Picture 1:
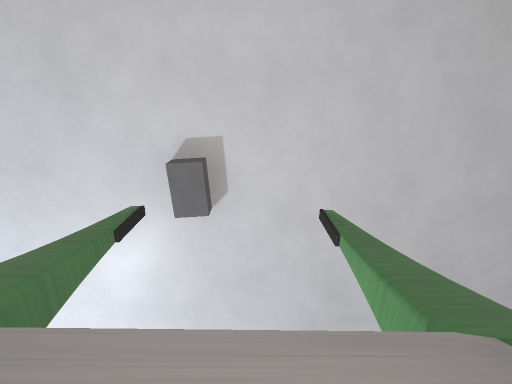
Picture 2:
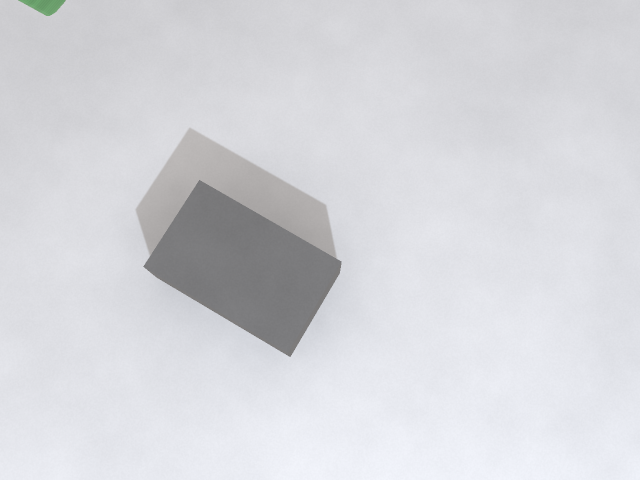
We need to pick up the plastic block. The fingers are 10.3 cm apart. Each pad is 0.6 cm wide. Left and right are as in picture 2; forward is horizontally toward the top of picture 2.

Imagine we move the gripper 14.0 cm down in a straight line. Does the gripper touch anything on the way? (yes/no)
no
